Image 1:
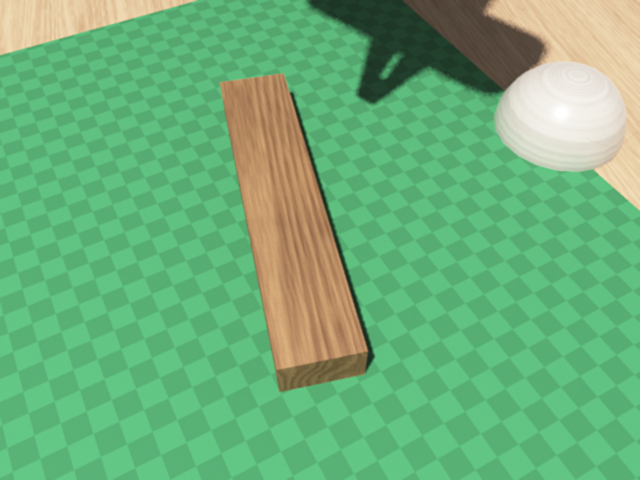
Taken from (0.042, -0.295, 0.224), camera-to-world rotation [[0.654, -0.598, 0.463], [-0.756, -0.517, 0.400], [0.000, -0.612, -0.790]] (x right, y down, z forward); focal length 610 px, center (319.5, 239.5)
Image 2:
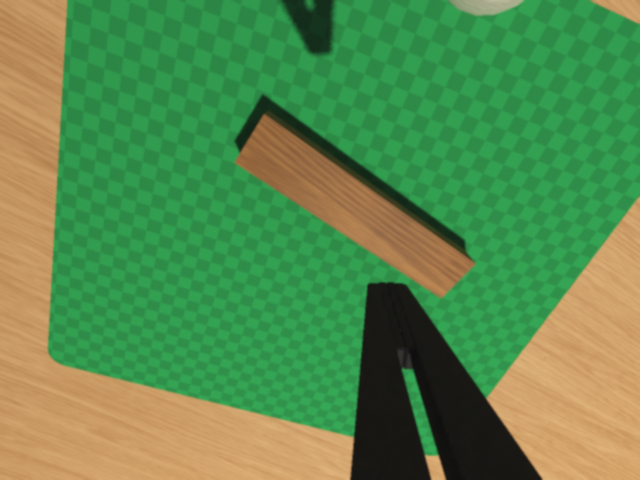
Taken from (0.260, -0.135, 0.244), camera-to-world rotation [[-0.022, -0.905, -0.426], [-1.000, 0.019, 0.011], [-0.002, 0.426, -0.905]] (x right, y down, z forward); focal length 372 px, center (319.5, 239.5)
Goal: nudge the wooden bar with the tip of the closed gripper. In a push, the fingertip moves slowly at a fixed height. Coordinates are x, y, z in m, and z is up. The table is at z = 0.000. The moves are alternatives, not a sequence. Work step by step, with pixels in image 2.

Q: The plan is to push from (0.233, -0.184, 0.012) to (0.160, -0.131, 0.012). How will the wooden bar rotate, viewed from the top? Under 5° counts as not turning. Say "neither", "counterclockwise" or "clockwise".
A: Center of mass: (361, 211)
Path: (404, 113) to (317, 227)
Looking along the push, its line passes 0.017 m right of the center of mass.
Pushing on the right turns it counterclockwise.
Answer: counterclockwise

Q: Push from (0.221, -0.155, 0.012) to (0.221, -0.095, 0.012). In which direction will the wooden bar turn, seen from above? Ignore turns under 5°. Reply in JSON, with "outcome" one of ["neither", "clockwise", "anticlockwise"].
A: Center of mass: (361, 211)
Path: (354, 134) to (256, 136)
Looking along the push, its line passes 0.050 m right of the center of mass.
Pushing on the right turns it counterclockwise.
Answer: {"outcome": "anticlockwise"}

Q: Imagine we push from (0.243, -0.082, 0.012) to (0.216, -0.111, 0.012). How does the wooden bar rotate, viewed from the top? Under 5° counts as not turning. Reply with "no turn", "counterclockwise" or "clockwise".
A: Center of mass: (361, 211)
Path: (231, 99) to (282, 144)
Looking along the push, its line passes 0.001 m right of the center of mass.
That leaves almost no lever to turn it.
Answer: no turn

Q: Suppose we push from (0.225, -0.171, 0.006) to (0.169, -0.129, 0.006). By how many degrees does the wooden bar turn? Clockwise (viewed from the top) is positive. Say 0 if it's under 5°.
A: Center of mass: (361, 211)
Path: (379, 125) to (314, 213)
Looking along the push, its line passes 0.024 m right of the center of mass.
Pushing on the right turns it counterclockwise.
Answer: -27

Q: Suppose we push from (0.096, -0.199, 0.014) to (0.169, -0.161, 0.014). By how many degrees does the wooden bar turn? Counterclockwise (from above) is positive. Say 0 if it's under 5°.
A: Center of mass: (361, 211)
Path: (411, 306) to (363, 216)
The line of the push goes through the center of mass.
The fingertip meets that side 64° from head-on, so it slides along it, and the force ends up right of the center of mass.
That turns it counterclockwise.
Answer: 14

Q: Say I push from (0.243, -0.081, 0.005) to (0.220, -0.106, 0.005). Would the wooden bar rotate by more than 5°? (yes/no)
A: Center of mass: (361, 211)
Path: (231, 99) to (275, 137)
Looking along the push, its line passes 0.001 m right of the center of mass.
That leaves almost no lever to turn it.
Answer: no
